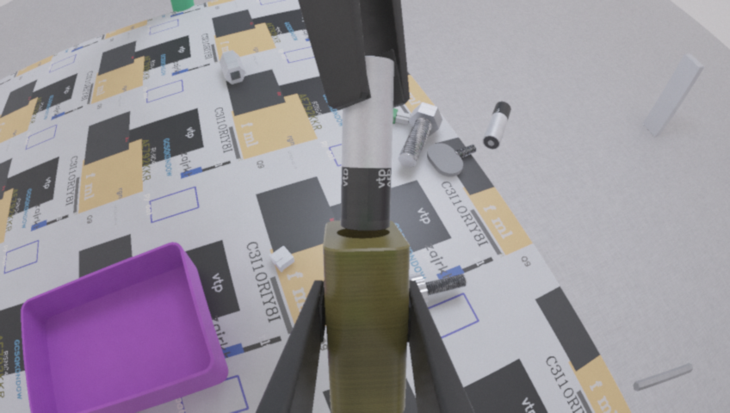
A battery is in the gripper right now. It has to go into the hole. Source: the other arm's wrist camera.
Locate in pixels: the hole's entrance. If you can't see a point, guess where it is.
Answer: [363, 232]
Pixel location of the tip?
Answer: [365, 226]
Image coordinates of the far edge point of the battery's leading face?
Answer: [365, 221]
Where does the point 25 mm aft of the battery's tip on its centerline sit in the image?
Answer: [366, 167]
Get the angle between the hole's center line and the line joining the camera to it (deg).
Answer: 77
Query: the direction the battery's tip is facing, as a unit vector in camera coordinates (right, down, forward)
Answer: [-0.02, 0.99, 0.15]
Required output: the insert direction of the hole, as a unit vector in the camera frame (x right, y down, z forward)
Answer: [0.01, 0.99, 0.16]
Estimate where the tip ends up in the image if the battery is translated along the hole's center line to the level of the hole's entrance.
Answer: [365, 232]
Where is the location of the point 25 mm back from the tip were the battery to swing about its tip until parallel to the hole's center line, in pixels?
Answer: [364, 167]
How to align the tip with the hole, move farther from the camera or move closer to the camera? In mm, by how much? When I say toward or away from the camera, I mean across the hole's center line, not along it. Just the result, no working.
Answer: 1.1 mm farther
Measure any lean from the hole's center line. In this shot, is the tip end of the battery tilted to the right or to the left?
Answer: It's tilted to the left.
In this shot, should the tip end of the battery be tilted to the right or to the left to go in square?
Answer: It should be tilted to the right.
